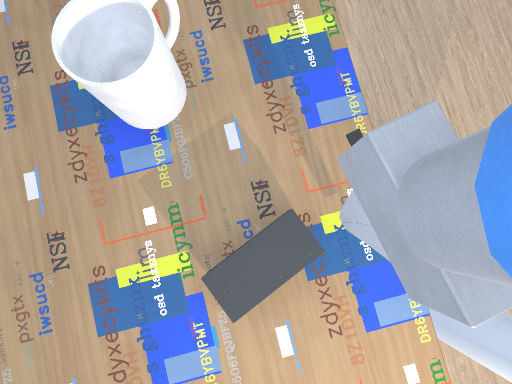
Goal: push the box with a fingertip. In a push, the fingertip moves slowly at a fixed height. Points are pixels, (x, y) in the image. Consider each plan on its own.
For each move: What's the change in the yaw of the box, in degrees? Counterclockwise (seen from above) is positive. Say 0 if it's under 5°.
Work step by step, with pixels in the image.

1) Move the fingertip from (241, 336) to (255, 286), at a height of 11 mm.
Center of mass: (262, 262)
The line of the push goes through the center of mass.
The fingertip meets that side 53° from head-on, so it slides along it, and the force ends up left of the center of mass.
That turns it clockwise.
Answer: -18

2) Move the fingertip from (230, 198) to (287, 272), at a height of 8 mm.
Center of mass: (262, 262)
Looking along the push, its line passes 12 mm left of the center of mass.
Pushing on the left turns it clockwise.
Answer: -49

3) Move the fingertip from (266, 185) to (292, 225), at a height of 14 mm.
Center of mass: (262, 262)
Looking along the push, its line passes 44 mm left of the center of mass.
Pushing on the left turns it clockwise.
Answer: -23

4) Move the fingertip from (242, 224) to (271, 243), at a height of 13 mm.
Center of mass: (262, 262)
Looking along the push, its line passes 19 mm left of the center of mass.
Pushing on the left turns it clockwise.
Answer: -26

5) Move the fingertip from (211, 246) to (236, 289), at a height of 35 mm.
Center of mass: (262, 262)
Looking along the push, its line passes 32 mm right of the center of mass.
Pushing on the right turns it counterclockwise.
Answer: 33

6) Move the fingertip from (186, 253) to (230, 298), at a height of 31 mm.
Center of mass: (262, 262)
Looking along the push, its line passes 43 mm right of the center of mass.
Pushing on the right turns it counterclockwise.
Answer: 33
